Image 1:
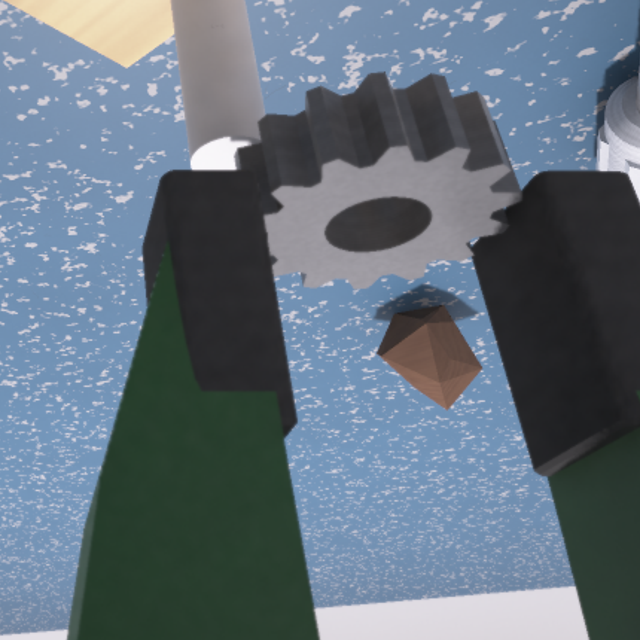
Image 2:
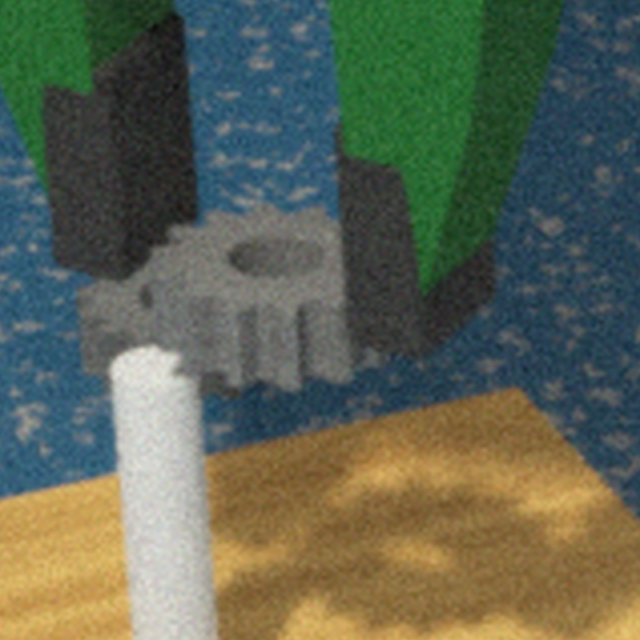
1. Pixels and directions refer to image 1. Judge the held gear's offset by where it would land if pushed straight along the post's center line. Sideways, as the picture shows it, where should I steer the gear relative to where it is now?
Further left
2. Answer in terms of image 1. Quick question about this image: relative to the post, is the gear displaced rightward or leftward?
It's displaced rightward.
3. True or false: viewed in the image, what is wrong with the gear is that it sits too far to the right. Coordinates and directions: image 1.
True
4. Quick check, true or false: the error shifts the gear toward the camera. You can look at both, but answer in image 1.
True
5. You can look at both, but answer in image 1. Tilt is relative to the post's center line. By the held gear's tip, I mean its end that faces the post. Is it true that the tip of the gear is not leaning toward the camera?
Yes
